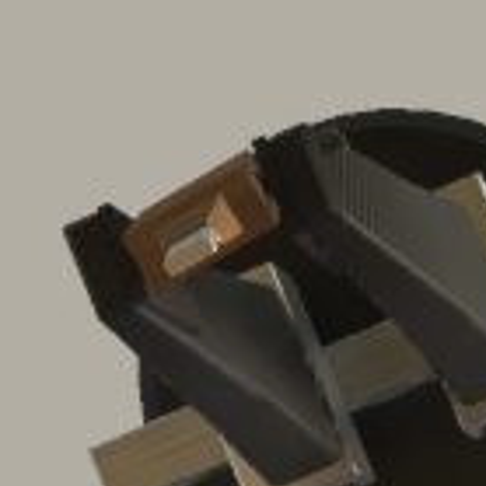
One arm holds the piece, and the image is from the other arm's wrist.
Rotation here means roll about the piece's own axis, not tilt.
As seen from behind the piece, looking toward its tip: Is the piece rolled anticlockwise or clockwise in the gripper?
clockwise
